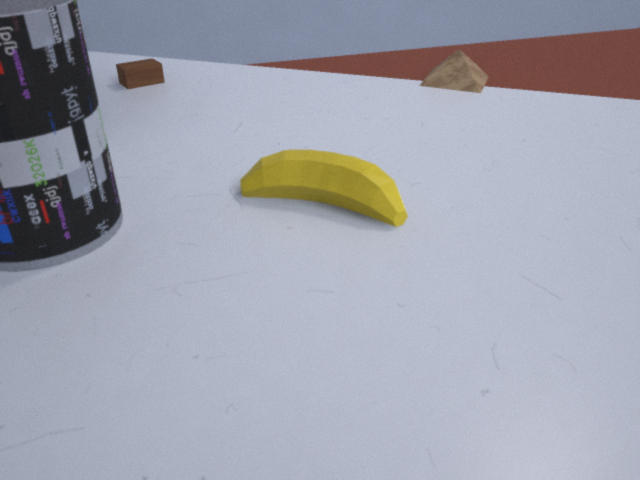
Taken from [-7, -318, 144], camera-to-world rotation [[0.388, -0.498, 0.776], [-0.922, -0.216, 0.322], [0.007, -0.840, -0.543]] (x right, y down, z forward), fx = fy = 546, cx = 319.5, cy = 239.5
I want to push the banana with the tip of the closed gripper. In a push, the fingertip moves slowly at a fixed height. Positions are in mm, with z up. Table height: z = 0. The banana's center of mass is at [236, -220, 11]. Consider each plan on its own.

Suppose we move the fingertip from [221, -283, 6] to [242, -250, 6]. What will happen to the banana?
It slides, and turns counterclockwise by about 15° (seen from above).

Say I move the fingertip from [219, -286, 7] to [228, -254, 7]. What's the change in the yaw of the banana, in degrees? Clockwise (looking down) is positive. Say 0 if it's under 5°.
0
